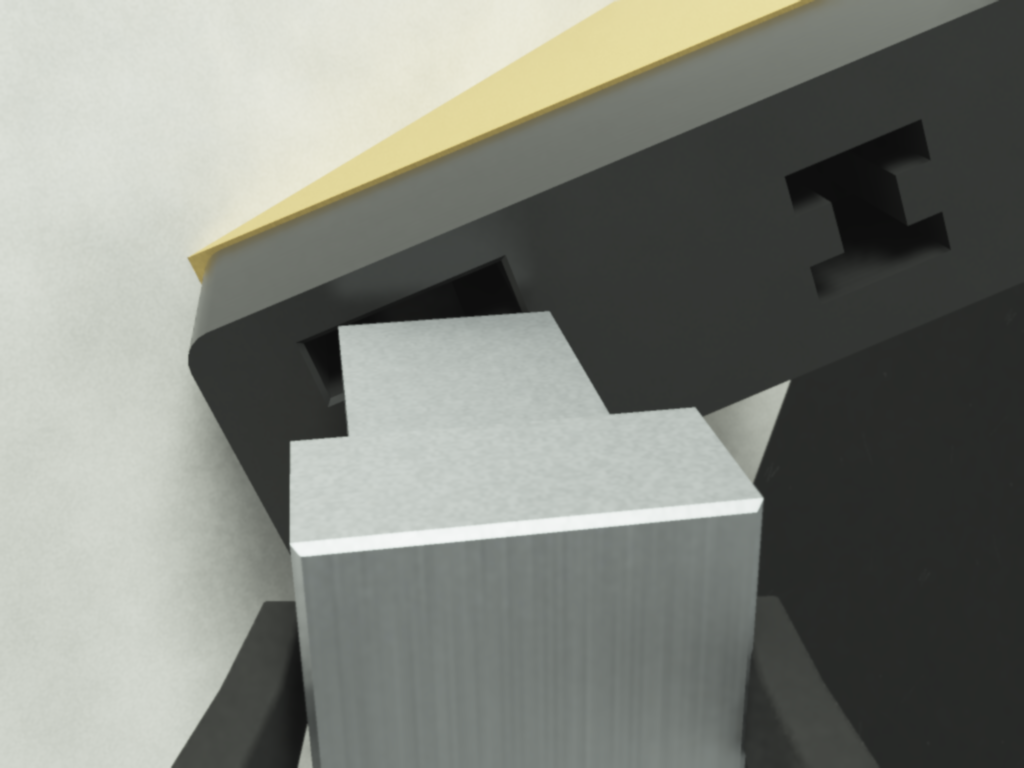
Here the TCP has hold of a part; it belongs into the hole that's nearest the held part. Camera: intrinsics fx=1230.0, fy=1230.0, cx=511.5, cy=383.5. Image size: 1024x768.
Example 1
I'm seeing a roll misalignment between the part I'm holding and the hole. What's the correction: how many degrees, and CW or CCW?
20° CCW
